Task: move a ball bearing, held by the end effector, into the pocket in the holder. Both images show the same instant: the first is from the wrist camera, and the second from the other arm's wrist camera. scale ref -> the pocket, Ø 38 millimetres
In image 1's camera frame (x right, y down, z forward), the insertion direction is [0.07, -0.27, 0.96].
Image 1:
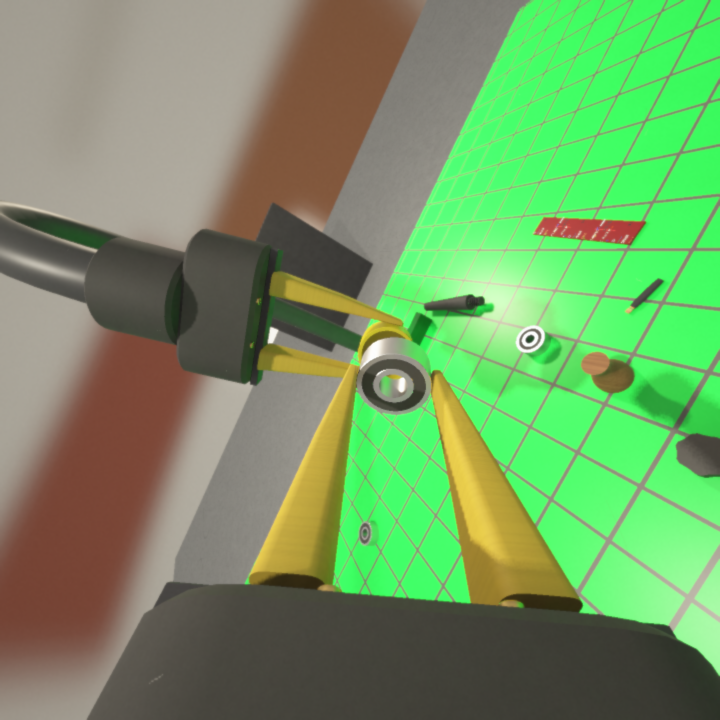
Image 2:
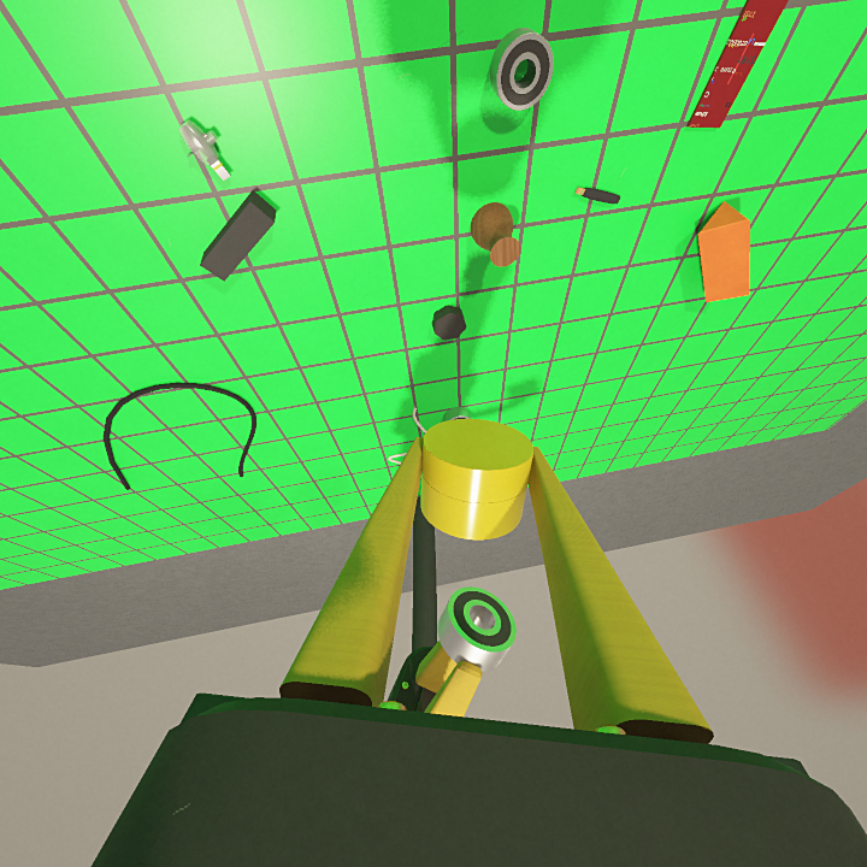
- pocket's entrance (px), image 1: (386, 355)
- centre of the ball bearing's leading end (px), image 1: (395, 368)
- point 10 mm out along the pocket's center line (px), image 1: (386, 359)
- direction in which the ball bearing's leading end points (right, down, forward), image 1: [0.15, -0.51, 0.84]
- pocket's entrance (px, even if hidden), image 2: (470, 506)
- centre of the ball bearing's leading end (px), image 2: (482, 616)
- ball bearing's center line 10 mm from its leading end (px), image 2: (475, 629)
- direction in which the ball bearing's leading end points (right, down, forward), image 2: [0.32, -0.85, -0.42]
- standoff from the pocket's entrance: 69.3 mm
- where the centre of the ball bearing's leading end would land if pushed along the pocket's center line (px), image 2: (498, 506)
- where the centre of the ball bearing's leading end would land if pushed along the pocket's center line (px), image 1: (392, 340)

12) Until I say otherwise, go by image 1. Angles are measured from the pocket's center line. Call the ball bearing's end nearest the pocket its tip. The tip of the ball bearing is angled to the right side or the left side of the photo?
It is angled to the right side.

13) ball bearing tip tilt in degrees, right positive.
5

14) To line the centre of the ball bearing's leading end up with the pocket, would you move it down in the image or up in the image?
down

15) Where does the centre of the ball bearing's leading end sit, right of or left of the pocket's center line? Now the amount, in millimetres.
4.0 mm right

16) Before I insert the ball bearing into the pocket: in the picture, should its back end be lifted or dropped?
Lifted

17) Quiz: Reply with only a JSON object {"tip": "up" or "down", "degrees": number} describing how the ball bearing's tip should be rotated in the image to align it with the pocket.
{"tip": "down", "degrees": 15}

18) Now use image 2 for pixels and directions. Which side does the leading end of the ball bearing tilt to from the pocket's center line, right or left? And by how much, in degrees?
16° right
